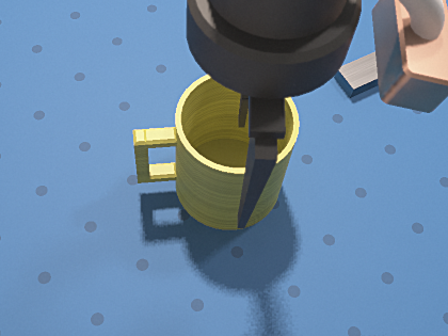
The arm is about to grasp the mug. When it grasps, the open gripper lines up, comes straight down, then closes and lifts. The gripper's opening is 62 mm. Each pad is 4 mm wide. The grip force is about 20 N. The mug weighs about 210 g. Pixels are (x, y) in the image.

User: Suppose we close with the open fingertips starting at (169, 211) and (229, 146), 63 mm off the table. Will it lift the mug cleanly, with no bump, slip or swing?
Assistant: Yes.
